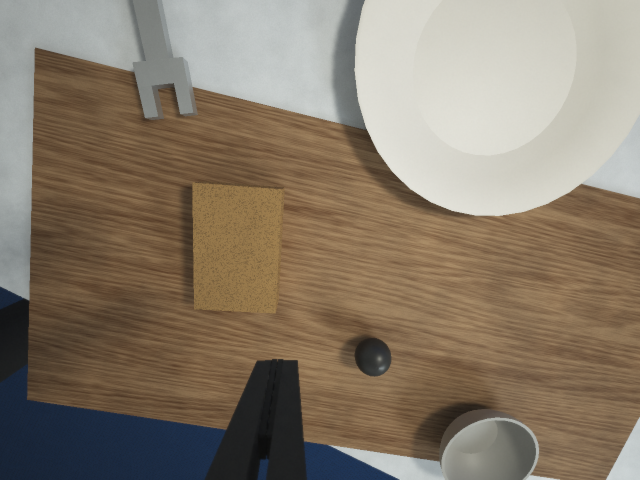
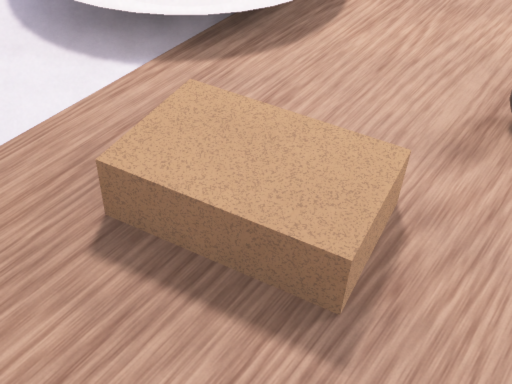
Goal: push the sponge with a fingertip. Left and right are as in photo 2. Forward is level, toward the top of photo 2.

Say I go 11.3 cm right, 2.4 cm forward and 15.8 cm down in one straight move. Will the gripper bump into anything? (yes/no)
yes
